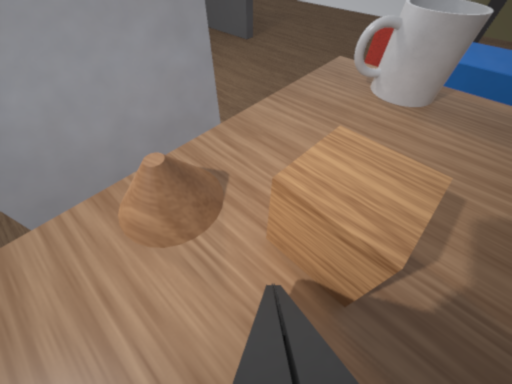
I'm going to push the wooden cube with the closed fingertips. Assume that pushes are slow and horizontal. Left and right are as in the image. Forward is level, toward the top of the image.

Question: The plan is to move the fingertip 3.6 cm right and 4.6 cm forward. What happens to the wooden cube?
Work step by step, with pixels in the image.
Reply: The push goes from (272, 300) to (324, 222).
In the image, it goes mostly up.
The center of mass is at (342, 213). Projected to the push's height, it's at (334, 226).
The push's line passes left of the center of mass.
Pushing up, left of the center of mass, turns it clockwise.
Answer: It slides, and turns clockwise by about 15° (seen from above).
